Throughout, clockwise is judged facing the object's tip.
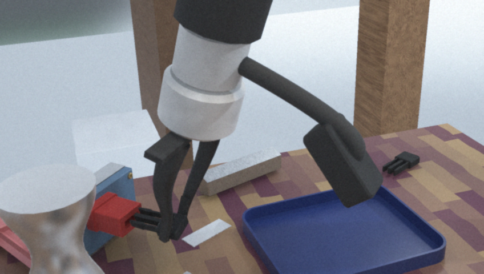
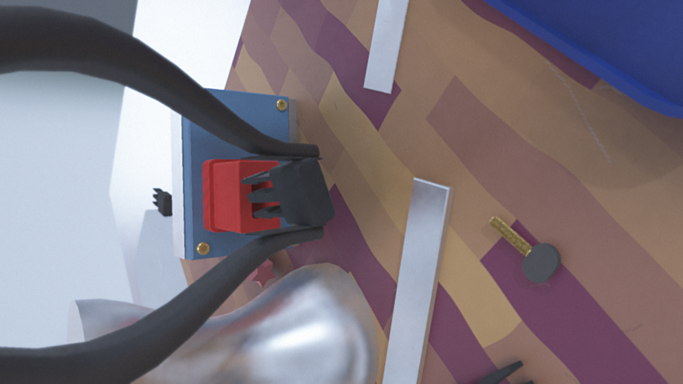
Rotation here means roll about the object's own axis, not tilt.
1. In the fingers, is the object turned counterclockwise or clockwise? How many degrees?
clockwise, 19 degrees
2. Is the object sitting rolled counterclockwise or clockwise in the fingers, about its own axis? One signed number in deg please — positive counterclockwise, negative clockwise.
-19
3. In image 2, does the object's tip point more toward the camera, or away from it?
away
